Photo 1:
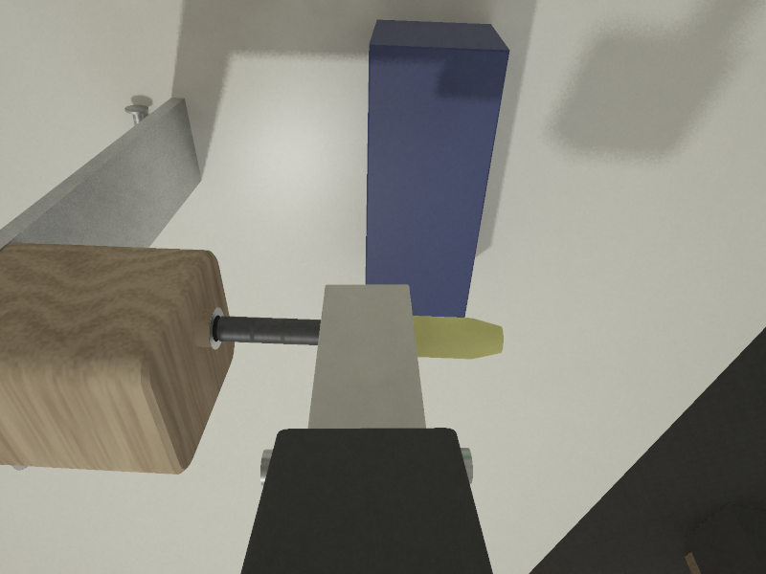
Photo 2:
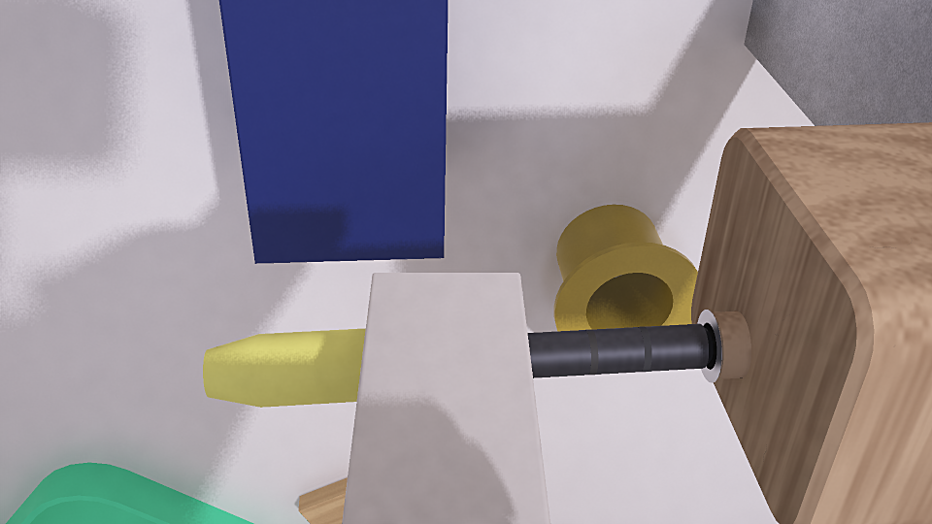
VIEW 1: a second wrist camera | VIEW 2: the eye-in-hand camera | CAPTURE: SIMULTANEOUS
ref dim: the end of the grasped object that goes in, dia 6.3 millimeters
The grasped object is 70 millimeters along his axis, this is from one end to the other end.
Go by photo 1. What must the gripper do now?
It's lined up and straight, so push it straight in.
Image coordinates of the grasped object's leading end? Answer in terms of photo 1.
[217, 328]
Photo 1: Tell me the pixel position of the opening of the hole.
[217, 328]
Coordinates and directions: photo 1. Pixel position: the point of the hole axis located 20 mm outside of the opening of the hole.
[296, 332]
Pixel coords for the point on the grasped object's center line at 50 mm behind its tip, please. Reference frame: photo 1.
[419, 336]
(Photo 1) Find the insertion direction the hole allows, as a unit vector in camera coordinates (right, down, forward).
[-1.00, -0.04, 0.04]
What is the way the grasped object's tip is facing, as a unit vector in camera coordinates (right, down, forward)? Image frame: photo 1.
[-1.00, -0.03, 0.04]
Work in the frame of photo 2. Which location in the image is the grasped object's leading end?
[707, 345]
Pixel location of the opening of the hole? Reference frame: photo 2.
[708, 346]
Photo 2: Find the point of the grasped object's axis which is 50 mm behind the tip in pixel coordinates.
[353, 365]
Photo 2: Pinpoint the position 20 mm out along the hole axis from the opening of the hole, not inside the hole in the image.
[569, 352]
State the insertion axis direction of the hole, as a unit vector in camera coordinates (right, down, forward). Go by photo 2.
[1.00, -0.04, 0.08]
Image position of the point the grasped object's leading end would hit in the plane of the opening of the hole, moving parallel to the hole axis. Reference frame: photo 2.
[708, 345]
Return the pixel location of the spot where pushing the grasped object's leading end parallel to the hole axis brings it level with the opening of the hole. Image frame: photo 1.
[217, 328]
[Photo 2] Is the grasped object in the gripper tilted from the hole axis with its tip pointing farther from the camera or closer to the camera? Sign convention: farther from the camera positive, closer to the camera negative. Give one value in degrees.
0
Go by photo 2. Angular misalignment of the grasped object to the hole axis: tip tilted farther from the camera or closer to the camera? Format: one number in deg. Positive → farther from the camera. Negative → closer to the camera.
0
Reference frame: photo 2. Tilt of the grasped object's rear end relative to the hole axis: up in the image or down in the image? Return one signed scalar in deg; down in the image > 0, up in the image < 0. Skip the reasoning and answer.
0
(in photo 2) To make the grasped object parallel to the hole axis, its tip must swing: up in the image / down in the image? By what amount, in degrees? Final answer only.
0°
